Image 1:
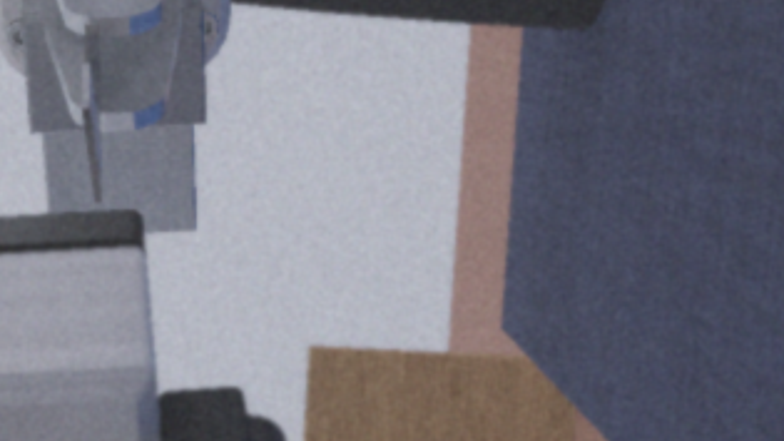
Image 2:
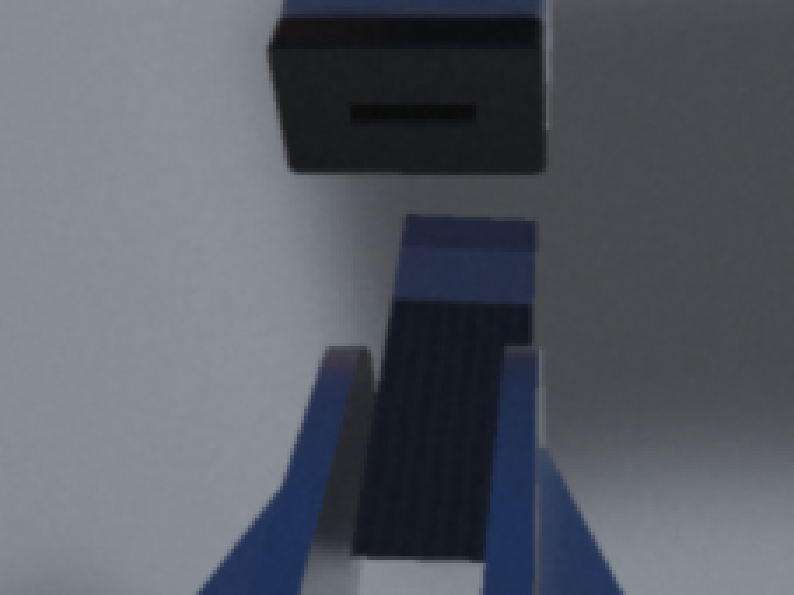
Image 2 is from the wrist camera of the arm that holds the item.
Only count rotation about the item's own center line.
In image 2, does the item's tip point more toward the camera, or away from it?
away

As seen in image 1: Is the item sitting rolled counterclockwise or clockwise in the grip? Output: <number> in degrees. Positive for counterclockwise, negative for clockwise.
4

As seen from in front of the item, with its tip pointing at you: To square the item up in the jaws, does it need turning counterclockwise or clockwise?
clockwise
